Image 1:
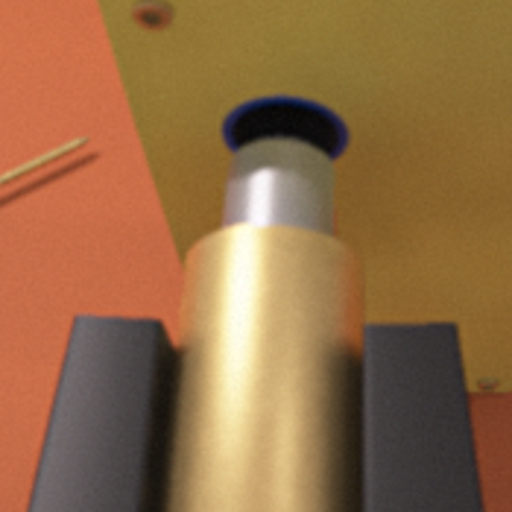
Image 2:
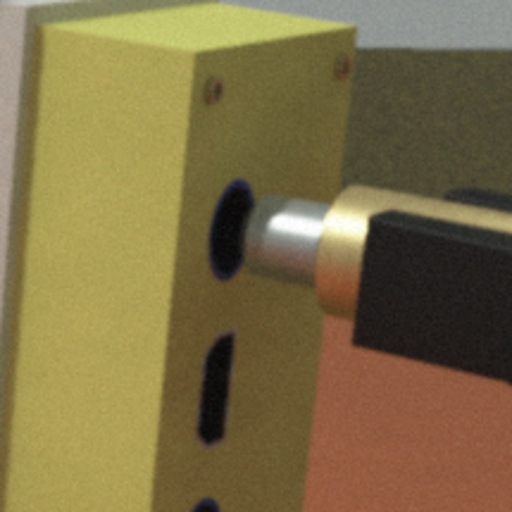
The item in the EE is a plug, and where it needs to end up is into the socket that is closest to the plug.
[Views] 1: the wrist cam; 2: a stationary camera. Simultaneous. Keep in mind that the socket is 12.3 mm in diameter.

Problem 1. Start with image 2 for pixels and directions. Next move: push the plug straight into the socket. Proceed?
Yes. It's lined up and straight, so slide it straight in.
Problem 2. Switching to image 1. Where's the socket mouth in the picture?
(285, 135)
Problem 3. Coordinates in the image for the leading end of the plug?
(282, 158)
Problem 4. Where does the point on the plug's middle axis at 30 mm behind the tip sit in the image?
(267, 418)
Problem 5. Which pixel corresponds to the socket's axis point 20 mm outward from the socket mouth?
(275, 295)
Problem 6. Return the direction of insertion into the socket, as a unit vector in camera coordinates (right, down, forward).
[0.00, -0.75, 0.67]
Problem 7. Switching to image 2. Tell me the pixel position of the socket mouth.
(231, 230)
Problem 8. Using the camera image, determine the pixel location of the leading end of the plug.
(252, 233)
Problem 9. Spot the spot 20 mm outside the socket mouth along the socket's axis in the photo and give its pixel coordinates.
(363, 255)
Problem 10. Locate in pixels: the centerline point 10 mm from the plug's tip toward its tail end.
(317, 246)
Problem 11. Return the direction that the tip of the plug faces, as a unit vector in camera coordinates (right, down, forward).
[-0.90, -0.21, 0.39]
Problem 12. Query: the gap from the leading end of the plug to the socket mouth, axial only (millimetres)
3 mm
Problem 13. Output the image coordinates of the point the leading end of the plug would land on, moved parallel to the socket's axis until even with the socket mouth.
(231, 229)
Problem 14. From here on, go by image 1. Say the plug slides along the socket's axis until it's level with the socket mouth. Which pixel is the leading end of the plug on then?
(284, 135)
